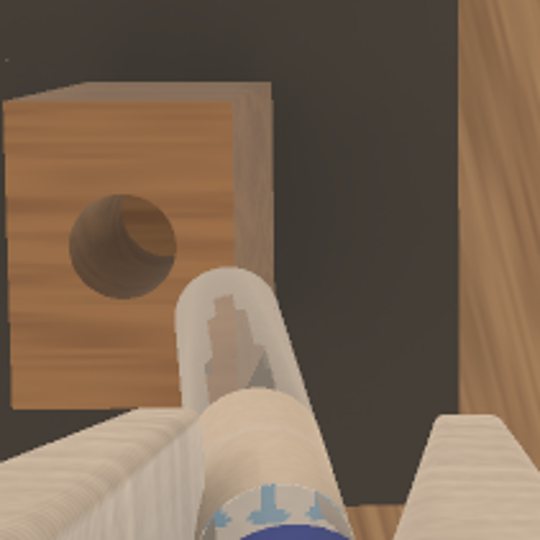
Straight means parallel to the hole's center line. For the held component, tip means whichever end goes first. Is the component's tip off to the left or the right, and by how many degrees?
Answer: The left, 10°
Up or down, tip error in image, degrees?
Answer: Up 5°
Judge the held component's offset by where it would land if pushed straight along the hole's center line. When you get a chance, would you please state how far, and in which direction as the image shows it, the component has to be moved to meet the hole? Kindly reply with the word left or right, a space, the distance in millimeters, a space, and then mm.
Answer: left 15 mm
